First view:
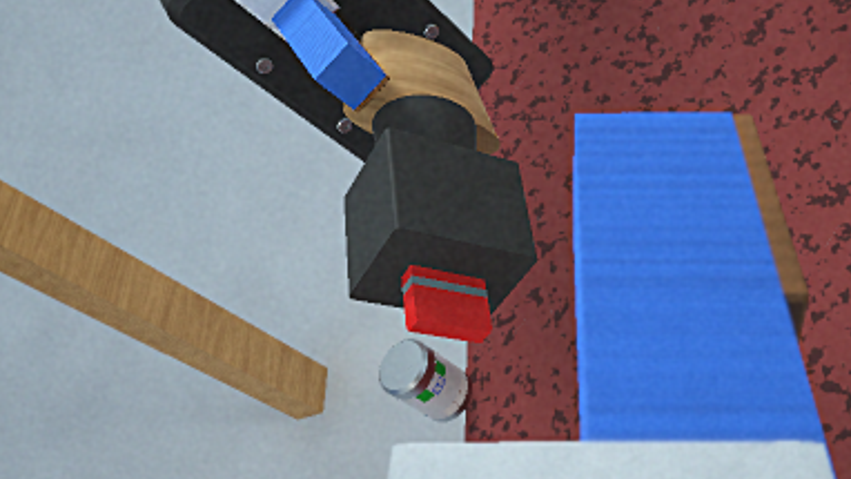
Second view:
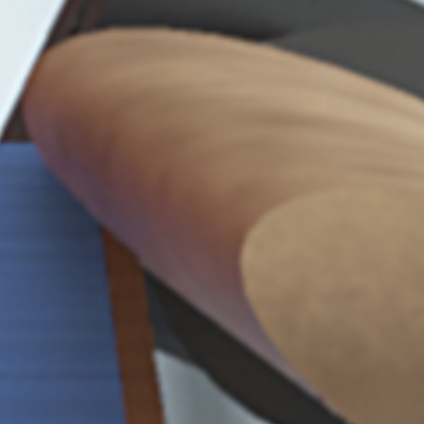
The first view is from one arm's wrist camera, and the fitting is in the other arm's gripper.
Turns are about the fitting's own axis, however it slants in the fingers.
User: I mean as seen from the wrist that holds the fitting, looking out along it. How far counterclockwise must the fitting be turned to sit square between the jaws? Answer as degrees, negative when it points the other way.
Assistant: 26

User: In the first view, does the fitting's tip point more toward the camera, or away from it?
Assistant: Toward

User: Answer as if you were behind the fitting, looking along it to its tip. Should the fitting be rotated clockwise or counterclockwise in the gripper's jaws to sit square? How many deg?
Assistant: Counterclockwise, 26°
